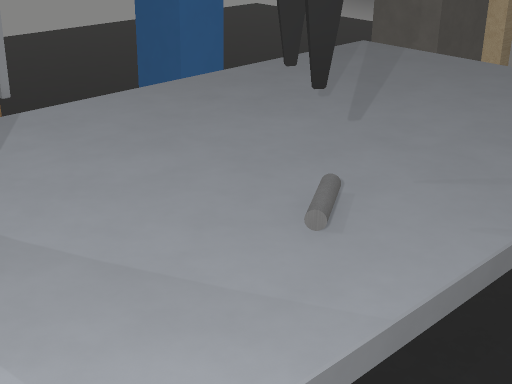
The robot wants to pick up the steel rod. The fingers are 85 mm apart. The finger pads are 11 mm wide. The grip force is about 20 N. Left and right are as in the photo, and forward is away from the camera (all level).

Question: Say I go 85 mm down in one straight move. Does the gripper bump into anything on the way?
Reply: No
